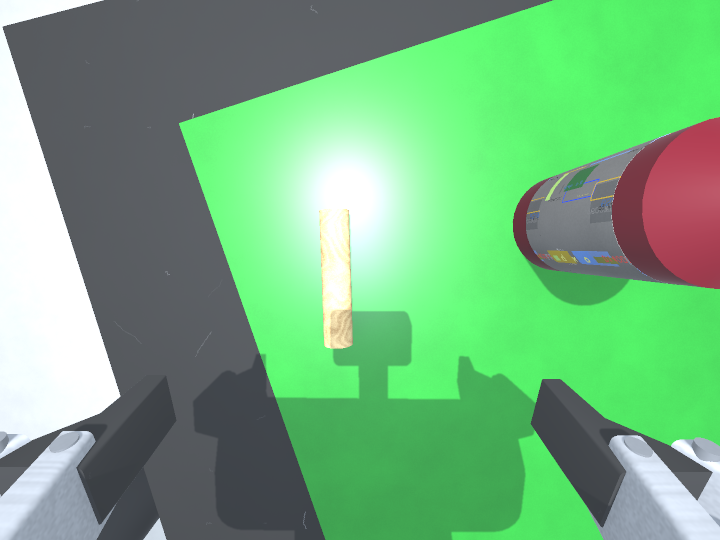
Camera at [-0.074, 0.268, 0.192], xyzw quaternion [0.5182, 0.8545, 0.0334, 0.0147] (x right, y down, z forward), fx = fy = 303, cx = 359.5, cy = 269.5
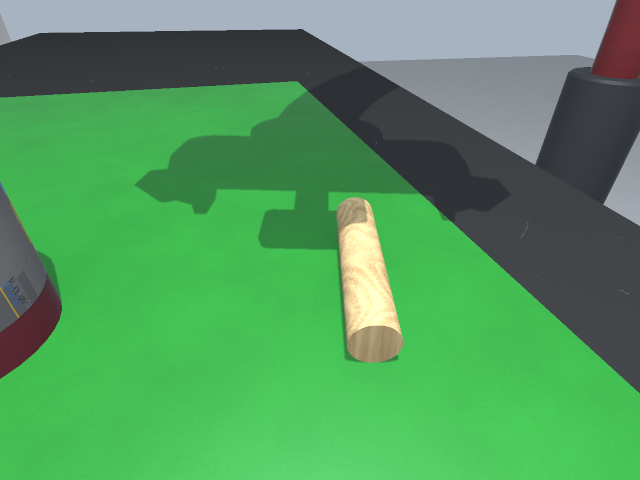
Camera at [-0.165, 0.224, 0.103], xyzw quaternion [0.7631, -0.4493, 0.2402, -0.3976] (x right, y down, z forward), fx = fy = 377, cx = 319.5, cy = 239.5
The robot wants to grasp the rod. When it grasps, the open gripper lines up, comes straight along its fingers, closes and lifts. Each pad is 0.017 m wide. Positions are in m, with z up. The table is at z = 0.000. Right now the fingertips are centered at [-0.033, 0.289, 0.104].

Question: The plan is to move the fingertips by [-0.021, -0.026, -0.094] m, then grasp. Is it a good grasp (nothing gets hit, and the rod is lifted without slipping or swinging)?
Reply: Yes.

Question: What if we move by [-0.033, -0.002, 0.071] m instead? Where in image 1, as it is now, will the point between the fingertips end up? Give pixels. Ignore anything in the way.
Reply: [571, 519]

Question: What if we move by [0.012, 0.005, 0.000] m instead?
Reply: [350, 443]
